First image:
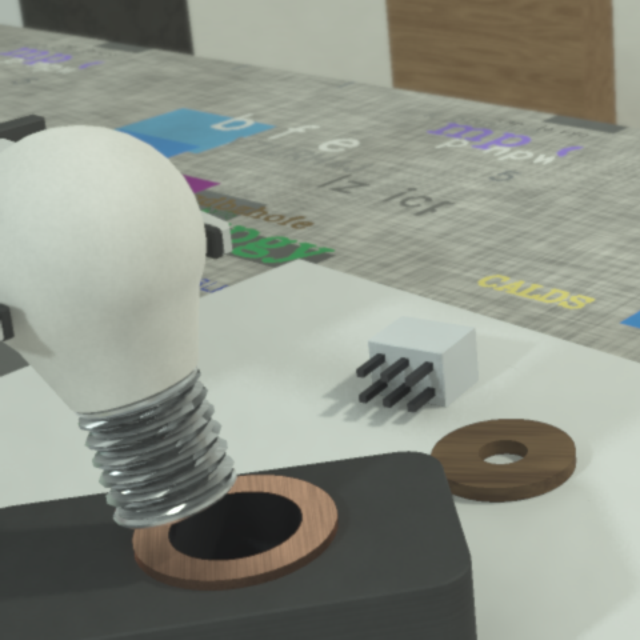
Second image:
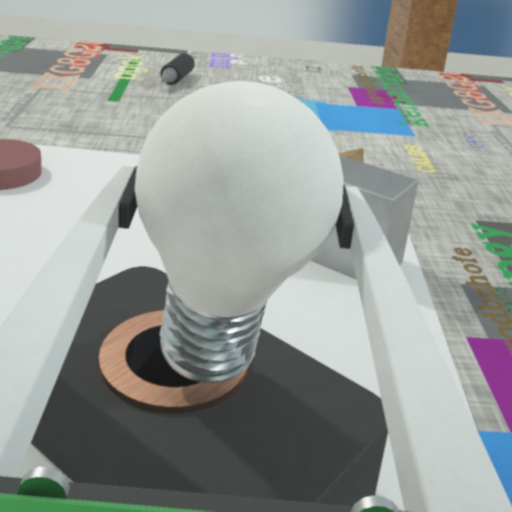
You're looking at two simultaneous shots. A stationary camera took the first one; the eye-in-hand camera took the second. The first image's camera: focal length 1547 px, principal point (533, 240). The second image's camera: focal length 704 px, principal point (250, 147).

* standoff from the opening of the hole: 8.3 mm
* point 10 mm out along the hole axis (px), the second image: (176, 323)
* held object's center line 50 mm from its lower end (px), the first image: (91, 269)
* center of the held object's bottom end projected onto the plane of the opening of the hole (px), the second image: (205, 369)
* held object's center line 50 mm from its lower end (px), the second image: (236, 201)
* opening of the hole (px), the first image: (235, 524)
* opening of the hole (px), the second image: (174, 353)
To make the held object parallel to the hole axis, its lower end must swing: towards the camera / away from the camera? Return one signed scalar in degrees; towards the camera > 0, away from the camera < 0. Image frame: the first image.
-8
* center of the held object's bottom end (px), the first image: (178, 499)
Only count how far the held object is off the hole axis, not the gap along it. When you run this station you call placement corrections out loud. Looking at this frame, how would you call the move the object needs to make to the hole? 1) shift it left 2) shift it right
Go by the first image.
2
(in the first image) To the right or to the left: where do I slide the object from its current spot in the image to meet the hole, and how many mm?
To the right, 10.6 mm
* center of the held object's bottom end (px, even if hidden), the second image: (207, 344)
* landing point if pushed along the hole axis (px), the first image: (183, 535)
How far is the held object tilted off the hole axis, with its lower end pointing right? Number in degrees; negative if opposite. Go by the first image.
+11
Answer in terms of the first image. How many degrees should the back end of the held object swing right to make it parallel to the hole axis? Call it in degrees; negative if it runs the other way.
+11
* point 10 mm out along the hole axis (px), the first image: (230, 481)
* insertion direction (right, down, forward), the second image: [-0.09, 0.92, 0.37]
